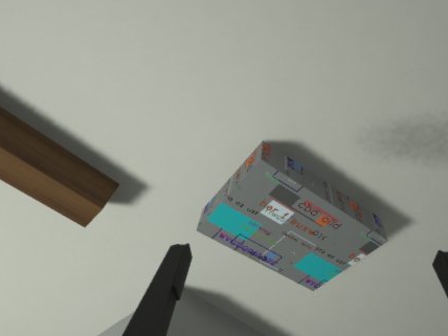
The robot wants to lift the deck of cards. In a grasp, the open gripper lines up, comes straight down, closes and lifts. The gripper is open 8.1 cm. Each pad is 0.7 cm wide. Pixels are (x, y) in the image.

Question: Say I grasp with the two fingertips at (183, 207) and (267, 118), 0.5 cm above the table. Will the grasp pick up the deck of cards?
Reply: No
